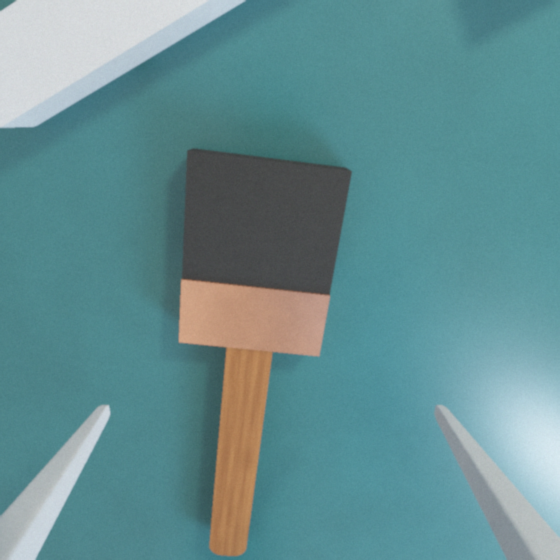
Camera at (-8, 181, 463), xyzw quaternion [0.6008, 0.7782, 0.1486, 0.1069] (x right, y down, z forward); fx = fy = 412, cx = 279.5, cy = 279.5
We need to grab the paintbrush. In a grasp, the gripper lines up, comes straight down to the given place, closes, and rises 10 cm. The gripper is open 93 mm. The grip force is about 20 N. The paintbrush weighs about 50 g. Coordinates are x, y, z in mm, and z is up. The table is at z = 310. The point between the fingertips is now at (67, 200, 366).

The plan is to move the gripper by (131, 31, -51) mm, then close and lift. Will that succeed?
No.

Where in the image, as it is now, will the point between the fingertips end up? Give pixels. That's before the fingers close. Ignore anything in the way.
(268, 557)

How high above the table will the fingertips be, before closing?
5 mm
